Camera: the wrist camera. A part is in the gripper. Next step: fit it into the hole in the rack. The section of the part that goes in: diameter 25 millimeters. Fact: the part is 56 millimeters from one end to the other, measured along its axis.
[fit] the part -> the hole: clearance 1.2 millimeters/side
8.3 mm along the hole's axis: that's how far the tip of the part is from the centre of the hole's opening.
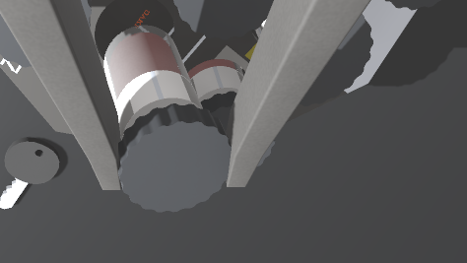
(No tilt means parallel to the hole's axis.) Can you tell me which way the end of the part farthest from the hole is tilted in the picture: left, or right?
Right
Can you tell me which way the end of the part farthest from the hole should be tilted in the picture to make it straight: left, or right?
Left
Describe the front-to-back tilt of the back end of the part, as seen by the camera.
Leaning away from the camera
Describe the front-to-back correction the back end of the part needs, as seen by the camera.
Leaning toward the camera
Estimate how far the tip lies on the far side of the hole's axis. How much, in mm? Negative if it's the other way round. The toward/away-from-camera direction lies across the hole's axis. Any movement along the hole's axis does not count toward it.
+4.3
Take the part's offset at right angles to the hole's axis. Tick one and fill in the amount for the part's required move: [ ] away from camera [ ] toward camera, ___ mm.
Toward camera, 4.3 mm
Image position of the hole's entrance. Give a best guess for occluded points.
(135, 36)
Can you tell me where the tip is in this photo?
(140, 60)
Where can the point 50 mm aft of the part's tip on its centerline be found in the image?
(172, 156)
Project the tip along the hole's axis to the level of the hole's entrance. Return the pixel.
(138, 48)
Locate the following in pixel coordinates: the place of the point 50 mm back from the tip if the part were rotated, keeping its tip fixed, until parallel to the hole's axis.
(155, 155)
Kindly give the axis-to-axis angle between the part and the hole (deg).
5°
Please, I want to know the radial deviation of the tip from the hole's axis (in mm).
4.3 mm
